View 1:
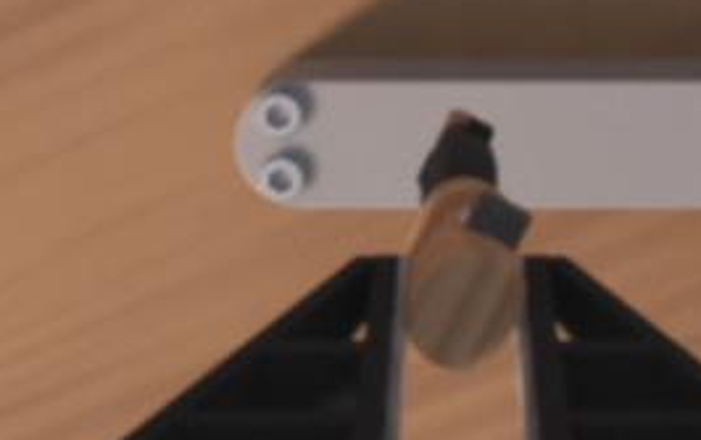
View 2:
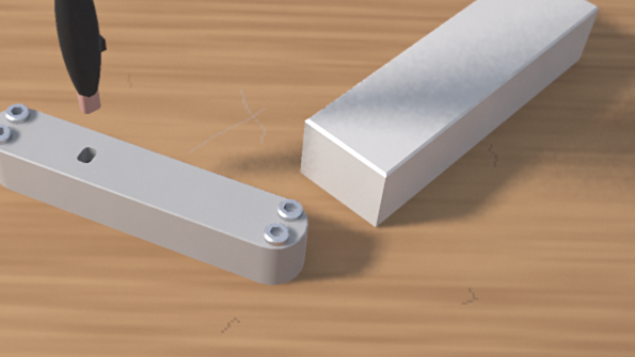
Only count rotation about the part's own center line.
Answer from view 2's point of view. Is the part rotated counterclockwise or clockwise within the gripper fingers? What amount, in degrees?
clockwise, 27 degrees
